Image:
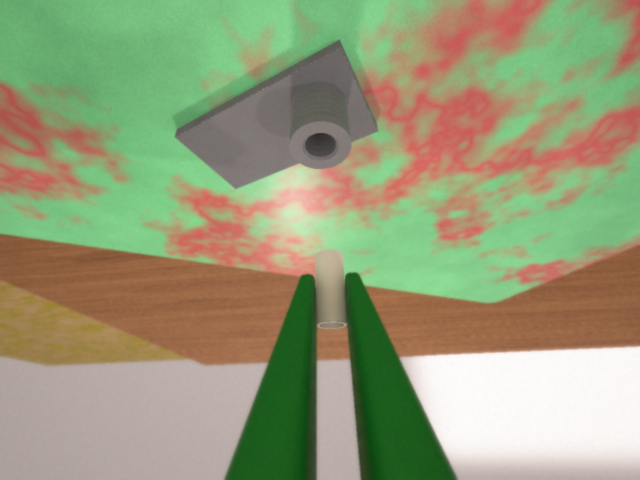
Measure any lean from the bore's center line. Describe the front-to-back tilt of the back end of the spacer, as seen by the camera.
Leaning away from the camera
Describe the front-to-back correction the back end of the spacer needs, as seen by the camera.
Leaning toward the camera
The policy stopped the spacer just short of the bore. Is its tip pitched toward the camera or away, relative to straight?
Its tip is pitched toward the camera.
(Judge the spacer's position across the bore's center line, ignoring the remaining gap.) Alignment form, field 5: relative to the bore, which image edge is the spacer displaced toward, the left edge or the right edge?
Right edge
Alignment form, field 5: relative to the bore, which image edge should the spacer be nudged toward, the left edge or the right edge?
Left edge
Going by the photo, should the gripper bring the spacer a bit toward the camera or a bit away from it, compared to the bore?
A bit toward the camera, 10.9 mm.
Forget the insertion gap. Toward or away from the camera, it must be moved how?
Toward the camera
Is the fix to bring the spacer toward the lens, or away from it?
Toward the lens, 10.9 mm.
